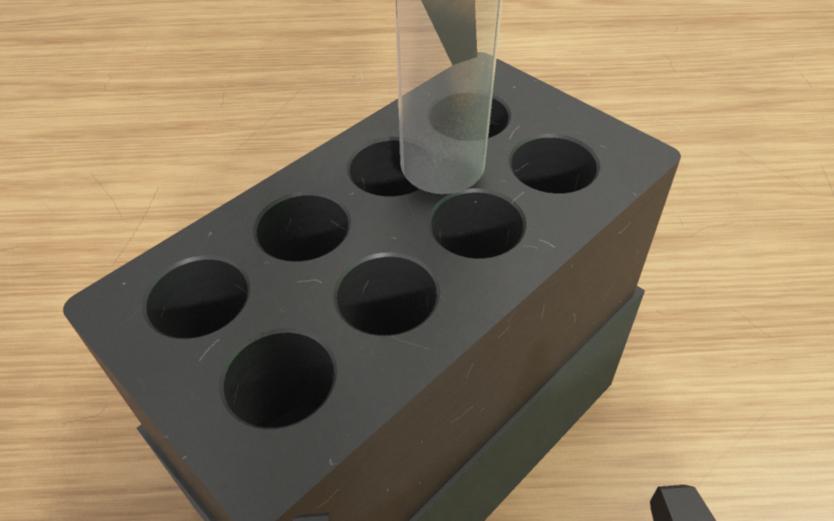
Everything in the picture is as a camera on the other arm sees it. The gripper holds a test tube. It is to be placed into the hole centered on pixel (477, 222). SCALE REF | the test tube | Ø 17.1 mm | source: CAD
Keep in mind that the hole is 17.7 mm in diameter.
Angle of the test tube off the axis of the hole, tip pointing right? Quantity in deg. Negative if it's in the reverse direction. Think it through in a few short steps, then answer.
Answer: Tip at [442, 165]
20 mm back along its center line: [445, 87]
If it were straight, that would be at [442, 81]
The difference has a component of 3.0 px right
At about 5.55 px/mm, that's 3.0 / 5.55 = 0.5 mm
Its top leans asin(0.5 / 20) = 1° that way, so its tip points left
So: -1
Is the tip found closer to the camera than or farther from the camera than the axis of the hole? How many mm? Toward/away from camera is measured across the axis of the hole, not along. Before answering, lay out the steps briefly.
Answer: Tip at [442, 165], hole at [477, 222]
Gap along the axis ≈ 1.8 mm
Pushed straight in, it lands at [442, 172]
Its miss has a component of 49.0 px farther from the camera
Scale that way ≈ 3.49 px/mm
Offset = 49.0 / 3.49 = 14.0 mm
So: Farther, 14.0 mm
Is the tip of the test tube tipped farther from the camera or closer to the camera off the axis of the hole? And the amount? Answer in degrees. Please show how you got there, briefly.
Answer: If it were straight, the test tube would be seen about 49° from end-on
It's seen about 44° from end-on
Its top leans 49 - 44 = 5° closer to the camera, so its tip points farther from the camera
So: Farther, 5 degrees
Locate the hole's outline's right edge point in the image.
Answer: [523, 223]
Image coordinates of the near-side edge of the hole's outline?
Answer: [477, 256]
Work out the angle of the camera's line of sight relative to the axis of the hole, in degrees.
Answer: 44 degrees
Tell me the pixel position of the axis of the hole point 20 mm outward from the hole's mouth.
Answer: [481, 139]
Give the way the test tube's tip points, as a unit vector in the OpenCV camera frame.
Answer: [0.00, 0.58, 0.81]
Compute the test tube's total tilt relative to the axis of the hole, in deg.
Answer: 5 degrees
